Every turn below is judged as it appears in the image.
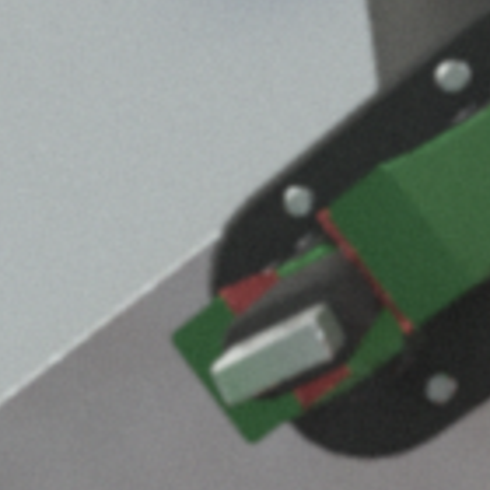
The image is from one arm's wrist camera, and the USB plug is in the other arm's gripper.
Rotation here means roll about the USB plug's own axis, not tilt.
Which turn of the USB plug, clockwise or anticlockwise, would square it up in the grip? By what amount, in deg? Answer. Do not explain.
11° anticlockwise

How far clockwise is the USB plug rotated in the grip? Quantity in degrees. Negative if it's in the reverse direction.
+11

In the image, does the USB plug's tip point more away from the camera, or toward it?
toward
